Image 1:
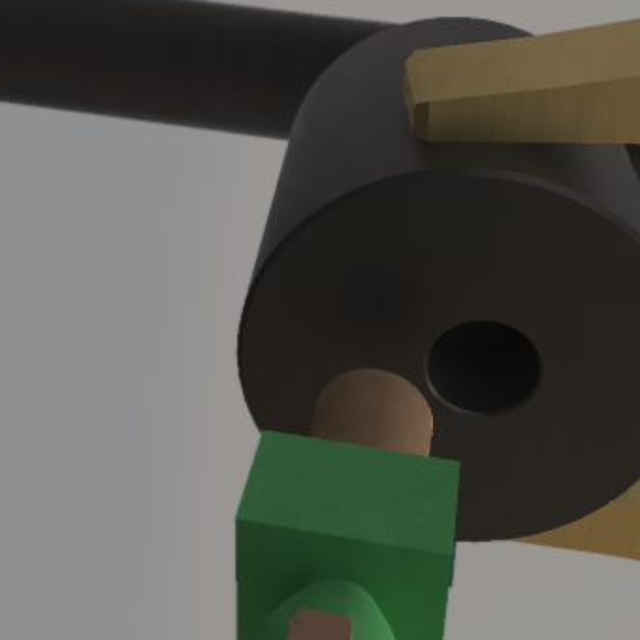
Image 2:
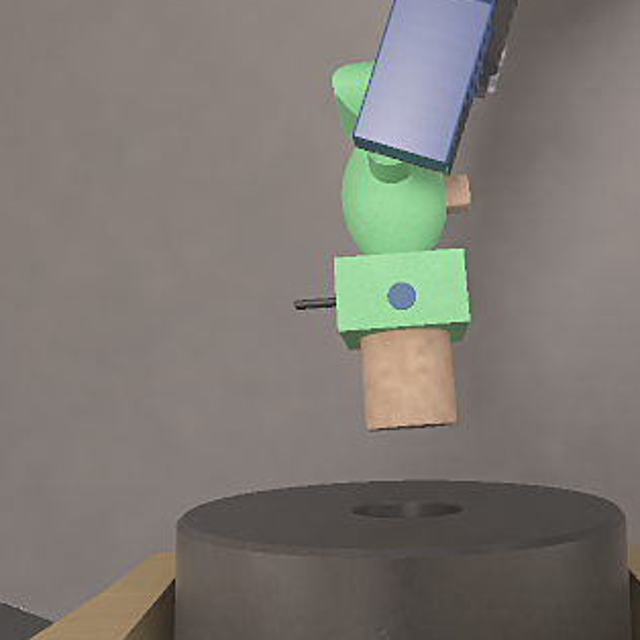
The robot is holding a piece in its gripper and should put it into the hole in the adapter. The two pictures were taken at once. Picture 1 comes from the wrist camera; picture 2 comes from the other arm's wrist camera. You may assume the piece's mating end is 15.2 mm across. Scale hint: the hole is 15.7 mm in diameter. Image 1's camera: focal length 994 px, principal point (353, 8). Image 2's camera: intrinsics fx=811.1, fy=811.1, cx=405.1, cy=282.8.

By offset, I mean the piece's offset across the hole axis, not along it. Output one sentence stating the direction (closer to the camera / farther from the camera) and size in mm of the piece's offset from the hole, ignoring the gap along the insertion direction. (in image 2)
The piece is 14.6 mm farther from the camera.
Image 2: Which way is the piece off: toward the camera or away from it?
Away from the camera, 14.6 mm.
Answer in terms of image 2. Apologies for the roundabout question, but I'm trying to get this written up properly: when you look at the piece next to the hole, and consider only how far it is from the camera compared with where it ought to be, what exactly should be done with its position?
Move it closer to the camera
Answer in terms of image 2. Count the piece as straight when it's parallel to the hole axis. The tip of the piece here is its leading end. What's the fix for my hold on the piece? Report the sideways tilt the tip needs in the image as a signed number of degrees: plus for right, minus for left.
-3°
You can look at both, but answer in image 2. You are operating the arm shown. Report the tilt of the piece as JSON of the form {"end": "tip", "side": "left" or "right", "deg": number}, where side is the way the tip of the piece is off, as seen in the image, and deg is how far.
{"end": "tip", "side": "right", "deg": 3}
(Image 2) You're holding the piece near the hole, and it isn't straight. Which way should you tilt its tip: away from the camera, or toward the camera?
away
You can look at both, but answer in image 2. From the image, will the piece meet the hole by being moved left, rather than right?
Yes
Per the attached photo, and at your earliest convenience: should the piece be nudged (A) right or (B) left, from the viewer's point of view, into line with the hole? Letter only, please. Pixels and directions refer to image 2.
B
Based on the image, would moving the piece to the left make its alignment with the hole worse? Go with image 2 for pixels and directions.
No
